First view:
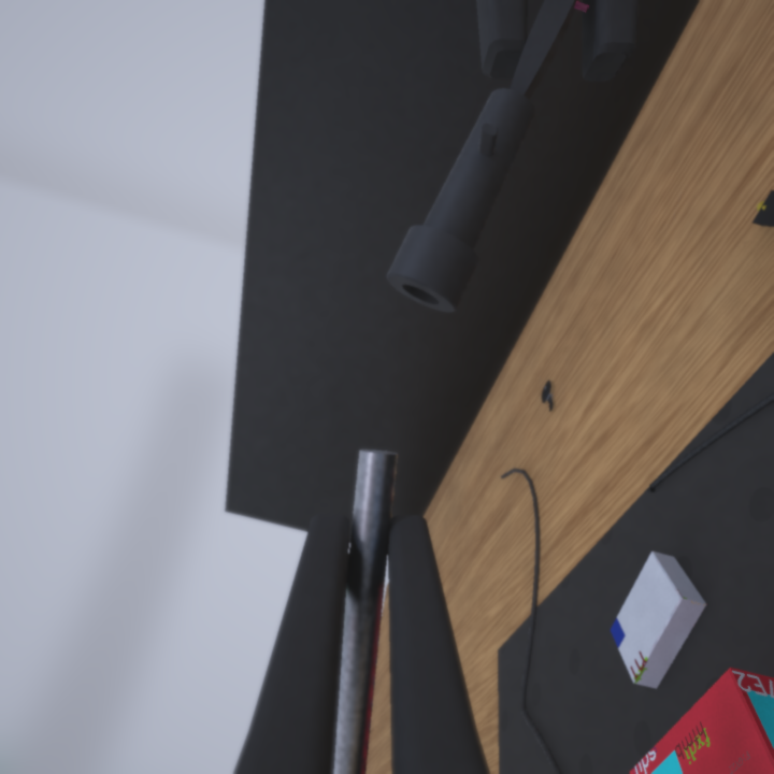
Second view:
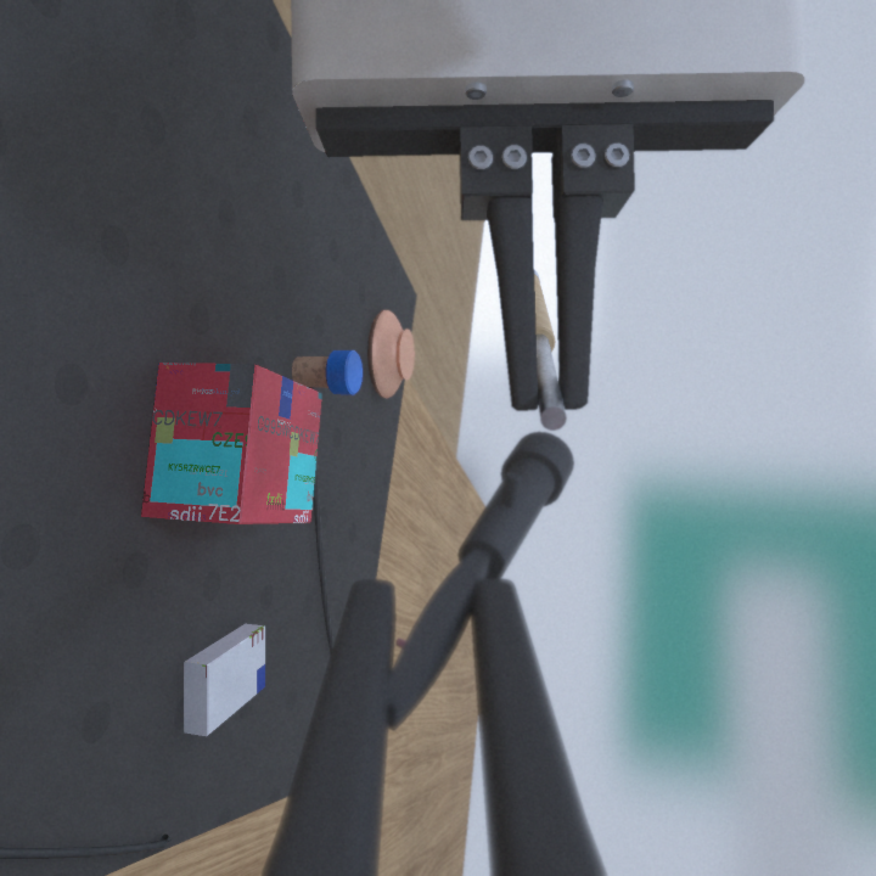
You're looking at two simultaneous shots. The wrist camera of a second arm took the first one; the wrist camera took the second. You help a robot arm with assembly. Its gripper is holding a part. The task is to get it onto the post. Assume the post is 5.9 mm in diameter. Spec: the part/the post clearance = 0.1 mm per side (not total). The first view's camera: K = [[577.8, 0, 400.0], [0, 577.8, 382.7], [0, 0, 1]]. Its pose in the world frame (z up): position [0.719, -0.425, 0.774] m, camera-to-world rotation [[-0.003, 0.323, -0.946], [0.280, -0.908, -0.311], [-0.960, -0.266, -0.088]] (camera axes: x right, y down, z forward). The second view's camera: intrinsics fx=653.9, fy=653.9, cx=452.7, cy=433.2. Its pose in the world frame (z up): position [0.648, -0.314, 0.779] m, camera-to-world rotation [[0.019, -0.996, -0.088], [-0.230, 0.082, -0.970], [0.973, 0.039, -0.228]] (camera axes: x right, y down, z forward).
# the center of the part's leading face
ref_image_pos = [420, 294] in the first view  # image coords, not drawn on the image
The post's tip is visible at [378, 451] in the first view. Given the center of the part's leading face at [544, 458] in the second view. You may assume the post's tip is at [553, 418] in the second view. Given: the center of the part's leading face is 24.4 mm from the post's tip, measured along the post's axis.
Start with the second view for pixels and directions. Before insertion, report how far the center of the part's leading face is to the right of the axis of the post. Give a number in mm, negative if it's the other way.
-3.2
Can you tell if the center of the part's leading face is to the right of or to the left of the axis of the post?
Left
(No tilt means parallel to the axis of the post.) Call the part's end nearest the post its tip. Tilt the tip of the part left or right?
Left
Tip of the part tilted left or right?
Right
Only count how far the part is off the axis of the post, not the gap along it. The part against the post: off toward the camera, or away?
toward the camera
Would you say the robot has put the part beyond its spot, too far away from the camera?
No
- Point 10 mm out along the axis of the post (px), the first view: [385, 387]
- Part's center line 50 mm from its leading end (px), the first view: [556, 15]
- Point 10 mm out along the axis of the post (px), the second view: [557, 438]
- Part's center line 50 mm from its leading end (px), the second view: [434, 637]
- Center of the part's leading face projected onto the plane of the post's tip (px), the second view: [537, 407]
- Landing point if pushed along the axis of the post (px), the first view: [404, 455]
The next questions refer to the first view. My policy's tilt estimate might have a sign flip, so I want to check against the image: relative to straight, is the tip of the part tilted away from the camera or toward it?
The tip is tilted toward the camera.
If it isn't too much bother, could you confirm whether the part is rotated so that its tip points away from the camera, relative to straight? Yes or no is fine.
No
